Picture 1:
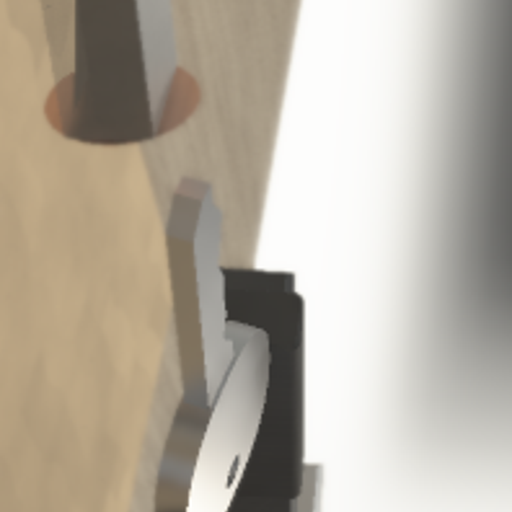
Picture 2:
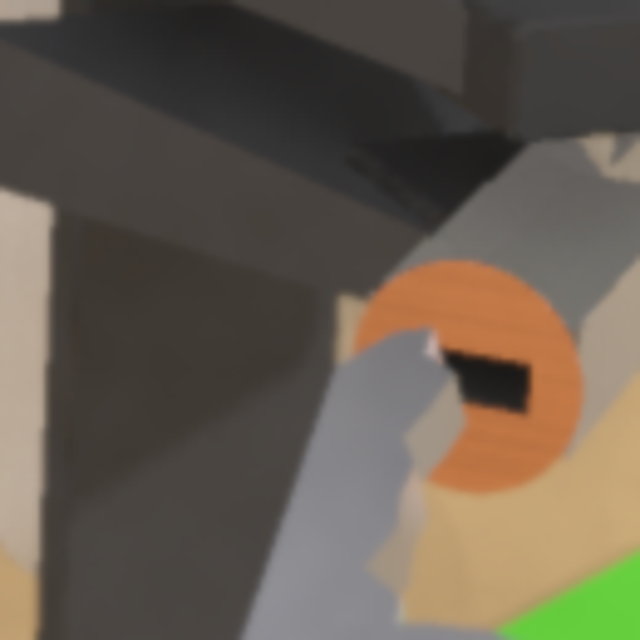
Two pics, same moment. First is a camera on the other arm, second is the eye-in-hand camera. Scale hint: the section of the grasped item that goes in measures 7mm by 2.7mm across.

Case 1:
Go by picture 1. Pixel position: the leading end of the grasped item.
(192, 187)

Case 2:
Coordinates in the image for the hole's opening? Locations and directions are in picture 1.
(123, 99)

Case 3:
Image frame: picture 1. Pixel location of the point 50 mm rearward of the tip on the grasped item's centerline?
(217, 467)

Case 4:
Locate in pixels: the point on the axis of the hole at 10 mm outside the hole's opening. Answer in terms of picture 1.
(136, 193)

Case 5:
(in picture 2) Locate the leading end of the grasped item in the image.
(418, 353)

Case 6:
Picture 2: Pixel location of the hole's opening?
(466, 377)

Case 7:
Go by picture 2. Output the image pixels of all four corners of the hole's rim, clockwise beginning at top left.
(403, 339), (533, 363), (529, 416), (400, 392)

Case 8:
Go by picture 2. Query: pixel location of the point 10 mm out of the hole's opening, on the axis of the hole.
(401, 446)

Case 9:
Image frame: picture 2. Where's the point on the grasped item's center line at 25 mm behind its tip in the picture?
(346, 602)

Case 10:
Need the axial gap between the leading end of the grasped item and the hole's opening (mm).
9.7 mm

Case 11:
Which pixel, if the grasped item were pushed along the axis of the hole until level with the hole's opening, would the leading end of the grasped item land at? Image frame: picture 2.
(480, 291)

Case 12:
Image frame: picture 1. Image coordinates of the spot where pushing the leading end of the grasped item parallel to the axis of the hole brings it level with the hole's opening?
(182, 97)

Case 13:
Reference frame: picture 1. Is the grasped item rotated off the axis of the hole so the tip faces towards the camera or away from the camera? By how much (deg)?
towards, 13°

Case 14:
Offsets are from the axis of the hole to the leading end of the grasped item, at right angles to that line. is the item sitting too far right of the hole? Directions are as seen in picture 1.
yes

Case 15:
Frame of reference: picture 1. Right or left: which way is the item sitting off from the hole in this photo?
right

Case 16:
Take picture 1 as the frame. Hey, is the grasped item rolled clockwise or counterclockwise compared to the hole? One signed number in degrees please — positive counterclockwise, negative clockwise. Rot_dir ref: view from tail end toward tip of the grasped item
15

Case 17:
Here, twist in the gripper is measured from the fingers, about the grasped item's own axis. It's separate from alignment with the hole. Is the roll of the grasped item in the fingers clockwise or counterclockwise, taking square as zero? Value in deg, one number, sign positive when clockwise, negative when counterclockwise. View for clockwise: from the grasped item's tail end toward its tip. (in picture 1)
-15

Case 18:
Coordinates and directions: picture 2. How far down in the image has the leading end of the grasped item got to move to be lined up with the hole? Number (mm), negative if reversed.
4.9
